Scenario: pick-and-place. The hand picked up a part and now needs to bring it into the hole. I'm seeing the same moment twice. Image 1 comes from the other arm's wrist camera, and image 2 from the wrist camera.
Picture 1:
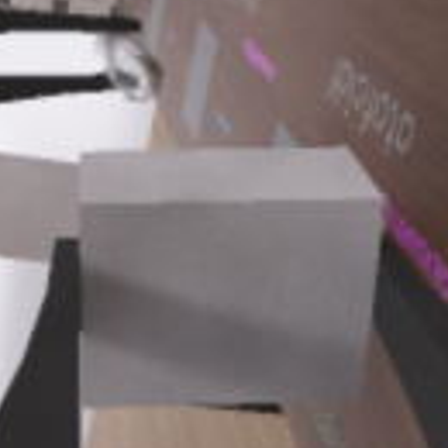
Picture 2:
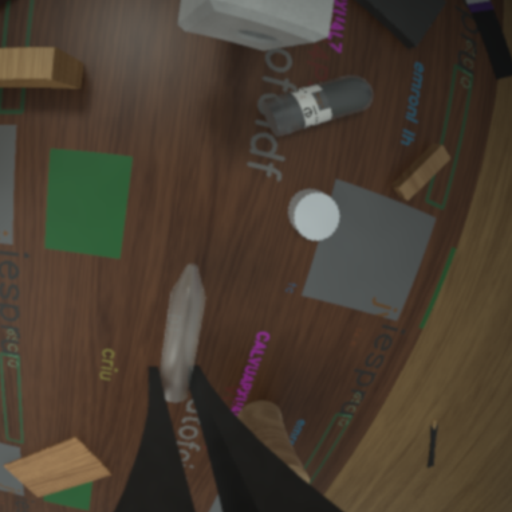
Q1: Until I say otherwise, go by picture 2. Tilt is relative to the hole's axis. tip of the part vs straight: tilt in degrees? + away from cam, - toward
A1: +7°

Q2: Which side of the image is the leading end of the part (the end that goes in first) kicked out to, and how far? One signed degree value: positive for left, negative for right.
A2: 5°

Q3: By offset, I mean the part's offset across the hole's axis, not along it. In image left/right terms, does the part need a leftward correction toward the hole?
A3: No

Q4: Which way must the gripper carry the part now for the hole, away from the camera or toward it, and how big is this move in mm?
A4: Away from the camera, 7 mm.

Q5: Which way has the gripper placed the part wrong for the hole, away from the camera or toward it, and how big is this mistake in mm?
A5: Toward the camera, 7 mm.

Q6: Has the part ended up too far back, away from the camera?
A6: No
